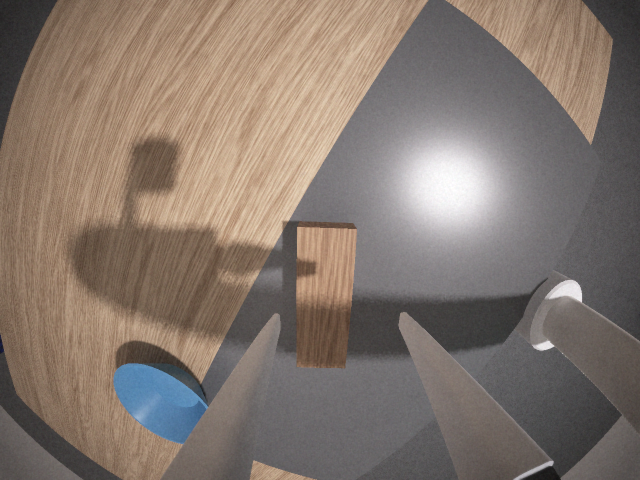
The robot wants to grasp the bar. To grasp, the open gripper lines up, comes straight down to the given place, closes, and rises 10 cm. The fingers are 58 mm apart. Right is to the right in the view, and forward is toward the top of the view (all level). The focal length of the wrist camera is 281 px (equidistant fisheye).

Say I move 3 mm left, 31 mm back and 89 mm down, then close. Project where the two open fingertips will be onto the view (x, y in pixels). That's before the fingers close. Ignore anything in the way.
[292, 298] and [363, 298]

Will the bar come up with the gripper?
Yes.

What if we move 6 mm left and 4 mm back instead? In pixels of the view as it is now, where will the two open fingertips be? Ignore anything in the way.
[268, 327] and [387, 327]

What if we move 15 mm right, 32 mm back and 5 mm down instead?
[311, 366] and [414, 361]

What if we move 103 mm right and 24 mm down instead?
[459, 295] and [527, 288]

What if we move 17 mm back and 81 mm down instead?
[295, 287] and [370, 286]

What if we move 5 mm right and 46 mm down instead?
[298, 284] and [388, 283]

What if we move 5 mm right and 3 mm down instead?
[290, 317] and [406, 315]

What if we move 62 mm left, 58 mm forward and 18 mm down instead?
[168, 199] and [273, 195]

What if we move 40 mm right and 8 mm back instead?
[362, 335] and [466, 327]
